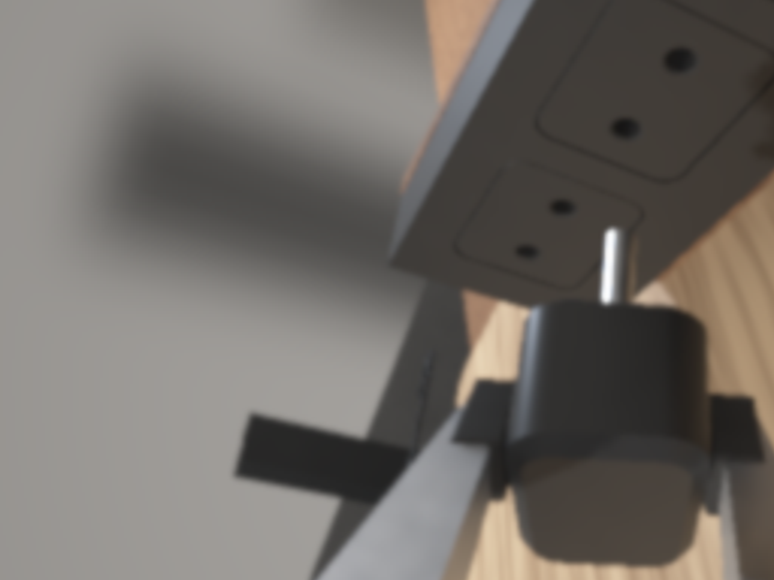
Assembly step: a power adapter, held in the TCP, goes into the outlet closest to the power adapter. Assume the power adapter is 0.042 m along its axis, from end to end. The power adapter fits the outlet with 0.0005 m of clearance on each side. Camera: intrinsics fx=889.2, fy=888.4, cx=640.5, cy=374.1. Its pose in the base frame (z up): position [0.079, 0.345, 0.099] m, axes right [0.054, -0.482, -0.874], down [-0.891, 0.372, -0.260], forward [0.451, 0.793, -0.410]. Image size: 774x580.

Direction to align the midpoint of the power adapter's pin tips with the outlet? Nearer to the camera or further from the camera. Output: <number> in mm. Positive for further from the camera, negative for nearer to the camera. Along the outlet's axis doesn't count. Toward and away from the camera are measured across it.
-3.9
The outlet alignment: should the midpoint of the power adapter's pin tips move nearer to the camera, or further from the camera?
nearer
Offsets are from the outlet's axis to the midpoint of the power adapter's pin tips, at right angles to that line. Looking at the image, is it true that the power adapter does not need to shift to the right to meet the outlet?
No
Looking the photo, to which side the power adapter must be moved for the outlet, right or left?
Right
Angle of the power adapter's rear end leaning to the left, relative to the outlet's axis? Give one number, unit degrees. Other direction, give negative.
-1
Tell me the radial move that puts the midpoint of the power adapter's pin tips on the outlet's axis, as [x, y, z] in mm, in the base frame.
[0.0, -4.8, -1.1]
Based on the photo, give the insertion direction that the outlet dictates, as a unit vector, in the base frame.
[1.00, 0.00, 0.00]
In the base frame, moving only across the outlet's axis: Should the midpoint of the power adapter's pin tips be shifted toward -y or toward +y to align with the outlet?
-y
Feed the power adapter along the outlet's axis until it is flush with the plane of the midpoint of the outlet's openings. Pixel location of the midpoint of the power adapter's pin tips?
(633, 111)
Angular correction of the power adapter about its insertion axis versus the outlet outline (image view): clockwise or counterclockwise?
clockwise
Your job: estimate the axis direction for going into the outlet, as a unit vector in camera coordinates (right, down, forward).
[0.05, -0.89, 0.45]
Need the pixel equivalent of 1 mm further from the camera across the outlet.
4.2
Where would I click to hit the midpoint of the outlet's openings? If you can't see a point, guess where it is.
(652, 97)
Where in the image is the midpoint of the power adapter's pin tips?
(620, 278)
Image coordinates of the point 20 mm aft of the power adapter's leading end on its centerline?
(614, 381)
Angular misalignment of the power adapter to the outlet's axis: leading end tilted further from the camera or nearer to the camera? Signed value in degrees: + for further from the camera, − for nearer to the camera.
8
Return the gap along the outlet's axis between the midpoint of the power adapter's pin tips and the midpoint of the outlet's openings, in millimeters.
35.0
